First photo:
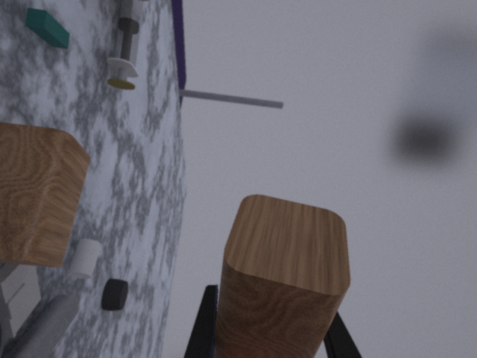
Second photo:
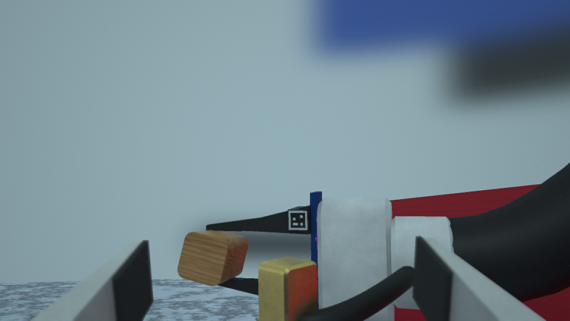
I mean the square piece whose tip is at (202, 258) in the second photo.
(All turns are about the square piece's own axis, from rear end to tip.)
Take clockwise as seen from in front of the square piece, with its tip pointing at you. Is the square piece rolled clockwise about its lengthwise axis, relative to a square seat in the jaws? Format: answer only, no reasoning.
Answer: Yes
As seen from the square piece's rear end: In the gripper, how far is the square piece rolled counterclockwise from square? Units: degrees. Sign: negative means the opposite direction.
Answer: 13
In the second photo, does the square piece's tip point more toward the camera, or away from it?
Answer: Toward
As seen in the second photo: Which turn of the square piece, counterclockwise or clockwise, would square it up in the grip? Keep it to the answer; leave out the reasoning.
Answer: Counterclockwise
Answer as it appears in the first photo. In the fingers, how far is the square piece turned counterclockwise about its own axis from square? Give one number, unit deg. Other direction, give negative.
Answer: -13
